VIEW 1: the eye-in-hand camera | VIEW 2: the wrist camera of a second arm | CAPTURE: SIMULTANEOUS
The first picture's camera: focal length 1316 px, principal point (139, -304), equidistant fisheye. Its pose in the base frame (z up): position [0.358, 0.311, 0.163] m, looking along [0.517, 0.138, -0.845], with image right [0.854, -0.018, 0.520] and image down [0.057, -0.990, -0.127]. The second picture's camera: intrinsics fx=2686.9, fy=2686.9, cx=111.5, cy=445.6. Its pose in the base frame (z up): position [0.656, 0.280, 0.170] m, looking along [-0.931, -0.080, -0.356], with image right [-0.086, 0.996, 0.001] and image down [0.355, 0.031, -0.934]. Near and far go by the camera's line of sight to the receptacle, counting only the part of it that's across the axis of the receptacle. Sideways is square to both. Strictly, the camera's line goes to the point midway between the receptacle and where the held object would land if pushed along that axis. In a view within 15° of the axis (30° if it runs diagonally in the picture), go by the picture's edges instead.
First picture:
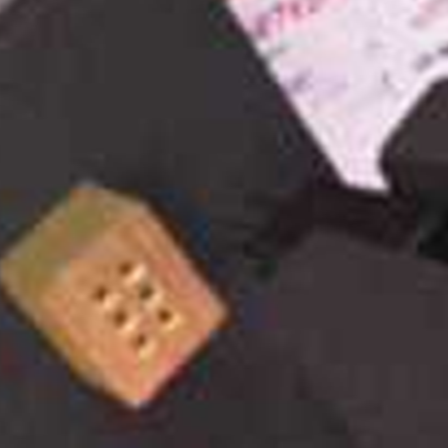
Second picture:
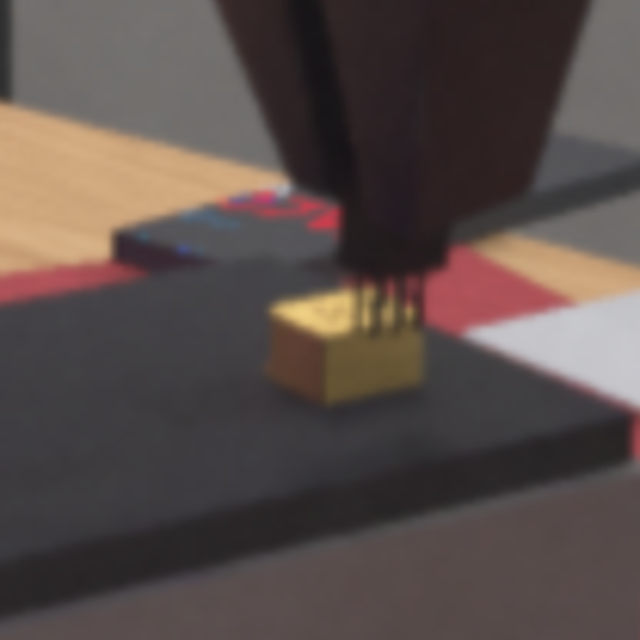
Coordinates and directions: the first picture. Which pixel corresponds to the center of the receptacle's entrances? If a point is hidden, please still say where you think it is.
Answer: (136, 306)
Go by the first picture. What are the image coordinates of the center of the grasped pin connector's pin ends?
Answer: (254, 236)
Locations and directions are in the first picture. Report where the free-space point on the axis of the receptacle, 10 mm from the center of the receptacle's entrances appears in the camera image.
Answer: (220, 346)
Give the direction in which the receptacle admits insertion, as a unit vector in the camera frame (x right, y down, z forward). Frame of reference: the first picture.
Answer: [-0.52, 0.13, 0.84]
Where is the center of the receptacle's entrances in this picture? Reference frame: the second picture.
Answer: (346, 311)
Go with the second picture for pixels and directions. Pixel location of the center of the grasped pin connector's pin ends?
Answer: (387, 329)
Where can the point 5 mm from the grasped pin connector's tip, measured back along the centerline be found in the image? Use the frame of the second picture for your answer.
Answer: (390, 279)
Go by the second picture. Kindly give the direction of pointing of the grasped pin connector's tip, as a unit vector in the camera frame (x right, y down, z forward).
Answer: [-0.03, 0.92, 0.39]
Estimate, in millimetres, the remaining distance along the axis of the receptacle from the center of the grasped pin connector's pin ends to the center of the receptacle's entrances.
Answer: 1.2 mm
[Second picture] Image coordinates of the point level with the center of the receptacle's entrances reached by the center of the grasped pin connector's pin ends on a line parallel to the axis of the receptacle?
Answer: (386, 341)
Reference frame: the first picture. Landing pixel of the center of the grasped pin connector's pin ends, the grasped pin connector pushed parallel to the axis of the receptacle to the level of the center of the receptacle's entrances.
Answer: (244, 232)
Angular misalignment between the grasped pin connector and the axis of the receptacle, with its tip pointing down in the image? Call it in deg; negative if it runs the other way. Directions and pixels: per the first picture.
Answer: 2
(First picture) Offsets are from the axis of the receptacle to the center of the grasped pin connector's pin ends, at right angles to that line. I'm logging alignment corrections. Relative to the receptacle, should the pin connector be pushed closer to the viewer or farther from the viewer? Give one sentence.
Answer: It should be pushed closer to the viewer.
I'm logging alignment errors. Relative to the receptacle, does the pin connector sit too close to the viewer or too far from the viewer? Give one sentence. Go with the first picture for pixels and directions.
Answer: It sits too far from the viewer.
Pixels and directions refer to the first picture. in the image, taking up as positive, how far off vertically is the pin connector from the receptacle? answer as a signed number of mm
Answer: +7.7 mm
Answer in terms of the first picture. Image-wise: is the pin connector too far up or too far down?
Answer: Too far up
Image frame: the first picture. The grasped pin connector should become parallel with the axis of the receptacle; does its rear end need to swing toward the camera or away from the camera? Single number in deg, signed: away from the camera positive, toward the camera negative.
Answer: -1
